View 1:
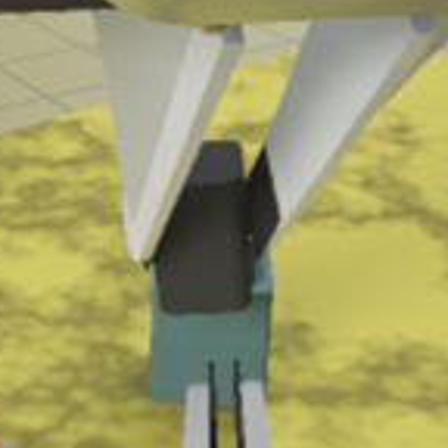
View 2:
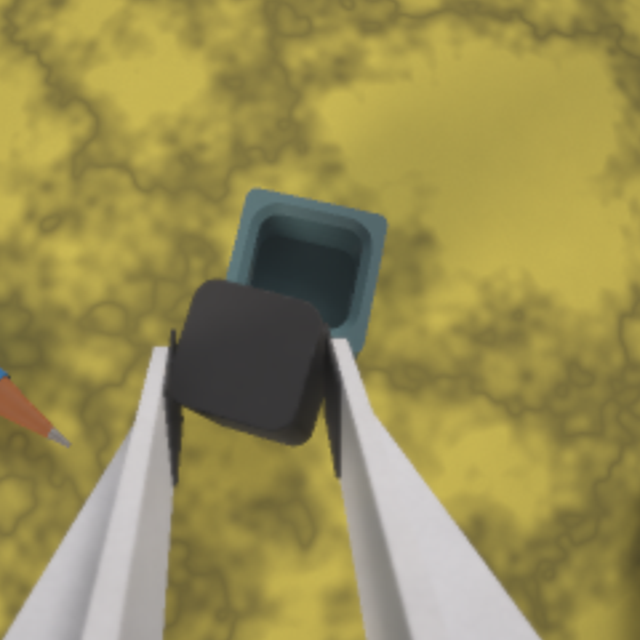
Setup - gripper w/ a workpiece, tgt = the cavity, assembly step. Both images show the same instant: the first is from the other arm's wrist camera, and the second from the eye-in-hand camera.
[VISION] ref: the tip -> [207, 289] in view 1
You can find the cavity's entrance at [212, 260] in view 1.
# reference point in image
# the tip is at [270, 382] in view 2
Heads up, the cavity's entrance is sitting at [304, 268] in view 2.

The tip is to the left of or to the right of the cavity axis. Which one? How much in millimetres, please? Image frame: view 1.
left, 0.7 mm
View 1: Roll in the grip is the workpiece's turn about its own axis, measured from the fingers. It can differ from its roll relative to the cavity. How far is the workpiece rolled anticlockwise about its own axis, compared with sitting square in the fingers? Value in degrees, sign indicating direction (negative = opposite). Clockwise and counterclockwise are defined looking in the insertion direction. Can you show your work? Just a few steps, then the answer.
Across its tip, its midline runs from [162, 291] to [253, 287]
Square in the fingers, that would run from [164, 299] to [251, 278]
So it's rolled about 20° clockwise
Answer: -20
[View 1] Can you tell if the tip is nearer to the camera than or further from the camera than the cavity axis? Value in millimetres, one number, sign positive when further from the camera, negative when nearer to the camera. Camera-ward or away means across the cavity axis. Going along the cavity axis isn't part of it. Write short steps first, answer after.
View 1: tip at [207, 289], cavity at [212, 260]
View 2: tip at [270, 382], cavity at [304, 268]
Let g be the gap along the axis, d the offset away from view 1's camera, and s the offset to the right in view 1
s ≈ -0.7 mm
In view 1 it looks -5.8 mm out along the axis: 0.88 g + 0.48 d = -5.8
In view 2 it looks -19.8 mm out along the axis: 0.29 g + 0.96 d - 0.05 s = -19.8
Solving: g = 5.6 mm, d = -22.4 mm
Answer: -22.4
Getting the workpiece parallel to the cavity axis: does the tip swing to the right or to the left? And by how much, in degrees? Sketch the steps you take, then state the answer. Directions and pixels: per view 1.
Tip at [207, 289]
20 mm back along its center line: [197, 202]
If it were straight, that would be at [211, 200]
The difference has a component of 14.5 px to the left
At about 5.16 px/mm, that's 14.5 / 5.16 = 2.8 mm
Its top leans asin(2.8 / 20) = 8° that way, so its tip points to the right
Answer: left, 8°
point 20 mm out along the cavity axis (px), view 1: [215, 177]
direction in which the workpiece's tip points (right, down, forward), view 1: [0.09, 0.80, 0.59]
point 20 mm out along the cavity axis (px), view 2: [311, 232]
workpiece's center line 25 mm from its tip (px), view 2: [247, 357]
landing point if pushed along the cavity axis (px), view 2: [270, 387]
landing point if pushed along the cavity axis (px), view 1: [206, 312]
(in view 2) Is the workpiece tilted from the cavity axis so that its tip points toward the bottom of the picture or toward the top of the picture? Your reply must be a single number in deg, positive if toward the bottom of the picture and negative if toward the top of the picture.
-1
